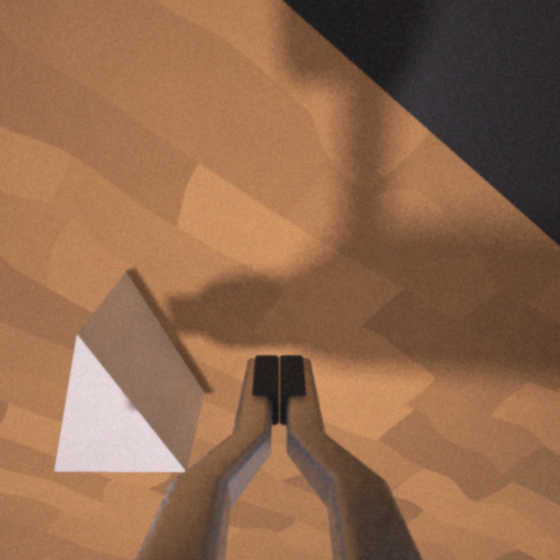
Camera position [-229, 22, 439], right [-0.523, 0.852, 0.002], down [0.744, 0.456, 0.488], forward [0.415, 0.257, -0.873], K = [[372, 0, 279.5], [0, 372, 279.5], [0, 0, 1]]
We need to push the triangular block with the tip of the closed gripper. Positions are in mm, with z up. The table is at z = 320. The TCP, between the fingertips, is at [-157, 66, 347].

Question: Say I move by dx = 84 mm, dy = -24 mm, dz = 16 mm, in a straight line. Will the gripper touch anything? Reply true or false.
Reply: true
